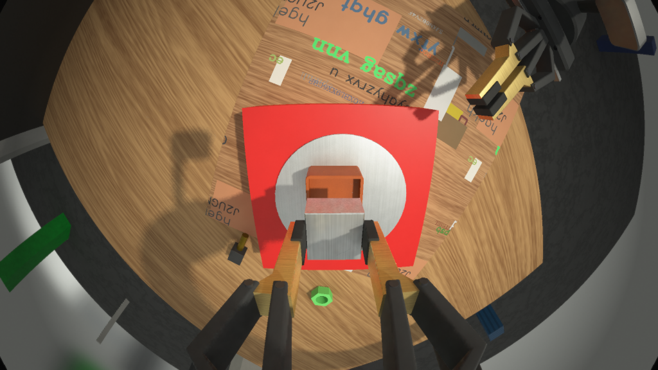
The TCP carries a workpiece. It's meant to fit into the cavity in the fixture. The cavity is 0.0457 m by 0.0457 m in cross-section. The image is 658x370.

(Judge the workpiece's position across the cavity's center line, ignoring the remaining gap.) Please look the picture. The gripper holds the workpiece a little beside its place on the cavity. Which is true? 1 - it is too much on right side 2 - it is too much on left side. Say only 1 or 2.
2

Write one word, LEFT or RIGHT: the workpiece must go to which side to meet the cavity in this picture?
RIGHT

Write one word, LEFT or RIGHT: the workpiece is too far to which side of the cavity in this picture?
LEFT
